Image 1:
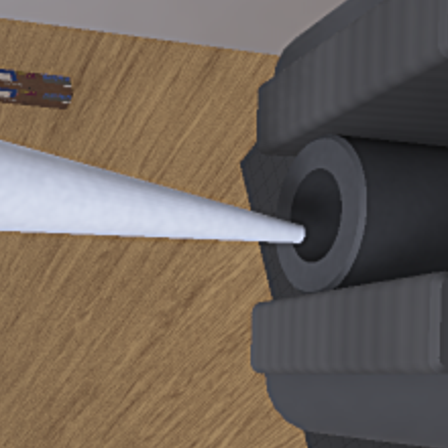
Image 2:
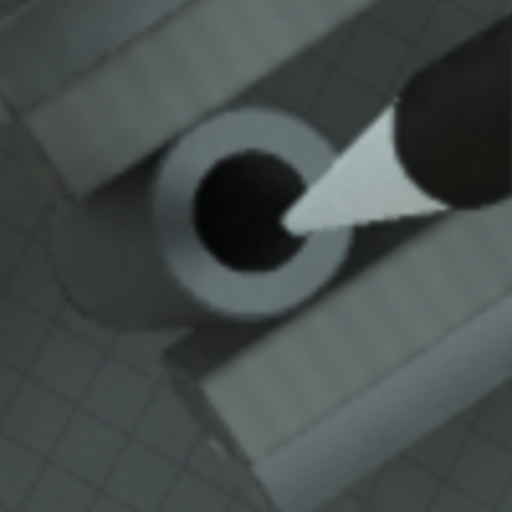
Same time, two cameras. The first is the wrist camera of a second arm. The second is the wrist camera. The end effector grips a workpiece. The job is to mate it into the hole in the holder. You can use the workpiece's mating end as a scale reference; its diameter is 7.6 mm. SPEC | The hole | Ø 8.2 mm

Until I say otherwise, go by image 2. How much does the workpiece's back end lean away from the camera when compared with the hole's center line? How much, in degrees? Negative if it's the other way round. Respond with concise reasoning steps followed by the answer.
Tip at (296, 221)
30 mm back along its center line: (450, 140)
If it were straight, that would be at (449, 185)
The difference has a component of 11.8 px away from the camera
At about 17.6 px/mm, that's 11.8 / 17.6 = 0.7 mm
Its back end leans asin(0.7 / 30) = 1° that way, so its tip points toward the camera
So: 1
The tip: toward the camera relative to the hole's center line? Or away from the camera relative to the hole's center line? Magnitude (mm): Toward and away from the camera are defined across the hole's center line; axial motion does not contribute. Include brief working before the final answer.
Image 2: tip at (296, 221), hole at (252, 211)
Image 1: tip at (299, 234), hole at (314, 215)
Let g be the gap along the axis, d the offset away from image 2's camera, and s the offset downward in image 2
s ≈ 1.3 mm
In image 2 it looks 2.5 mm out along the axis: 0.27 g + 0.96 d - 0.01 s = 2.5
In image 1 it looks 1.1 mm out along the axis: 0.85 g - 0.52 d + 0.1 s = 1.1
Solving: g = 2.3 mm, d = 2.0 mm
So: 2.0 mm away
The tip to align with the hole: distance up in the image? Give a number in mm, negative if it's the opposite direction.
1.3
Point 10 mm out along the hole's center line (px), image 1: (211, 207)
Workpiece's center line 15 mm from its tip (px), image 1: (142, 209)
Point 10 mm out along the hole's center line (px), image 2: (295, 200)
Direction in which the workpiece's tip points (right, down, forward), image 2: [-0.18, 0.10, 0.98]
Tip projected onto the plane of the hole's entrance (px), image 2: (286, 223)
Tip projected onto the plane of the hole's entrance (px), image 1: (323, 235)
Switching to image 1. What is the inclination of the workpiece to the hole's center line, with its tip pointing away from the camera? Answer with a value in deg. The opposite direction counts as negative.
2
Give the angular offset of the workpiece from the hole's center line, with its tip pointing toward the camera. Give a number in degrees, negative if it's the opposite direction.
-2
